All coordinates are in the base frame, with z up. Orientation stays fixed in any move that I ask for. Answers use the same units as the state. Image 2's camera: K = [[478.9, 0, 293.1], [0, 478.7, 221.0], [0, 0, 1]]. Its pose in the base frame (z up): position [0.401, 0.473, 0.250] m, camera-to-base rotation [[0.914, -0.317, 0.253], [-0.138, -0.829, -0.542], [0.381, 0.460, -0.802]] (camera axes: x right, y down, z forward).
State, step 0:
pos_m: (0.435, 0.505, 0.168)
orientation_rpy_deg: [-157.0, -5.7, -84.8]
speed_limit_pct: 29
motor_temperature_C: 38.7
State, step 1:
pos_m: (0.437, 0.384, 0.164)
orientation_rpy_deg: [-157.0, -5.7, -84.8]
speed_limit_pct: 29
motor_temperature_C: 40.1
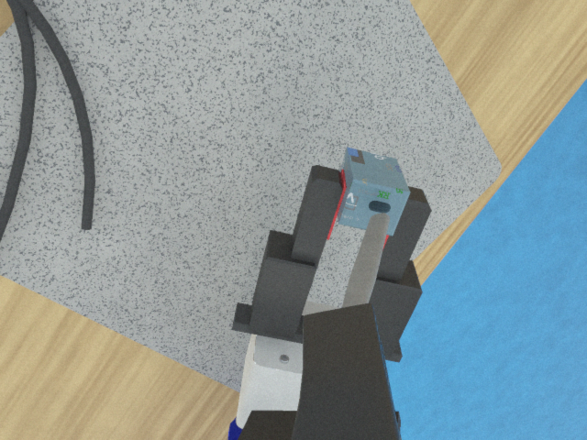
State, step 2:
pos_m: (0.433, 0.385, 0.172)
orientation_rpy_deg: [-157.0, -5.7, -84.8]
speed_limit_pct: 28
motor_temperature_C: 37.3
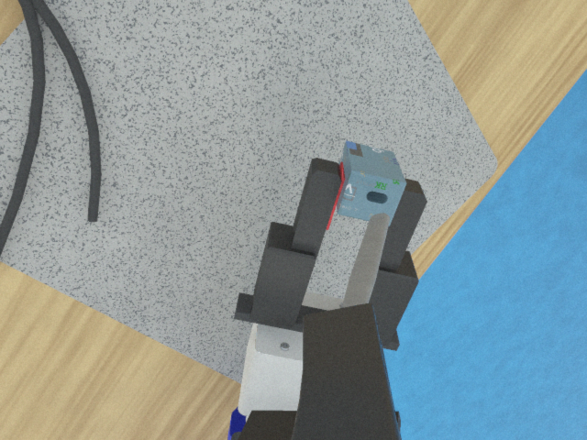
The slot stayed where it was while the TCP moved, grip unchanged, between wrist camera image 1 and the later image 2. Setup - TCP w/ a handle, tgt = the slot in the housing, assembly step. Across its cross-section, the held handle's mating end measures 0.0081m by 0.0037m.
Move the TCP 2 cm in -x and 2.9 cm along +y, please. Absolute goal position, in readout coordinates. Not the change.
(0.413, 0.414, 0.172)
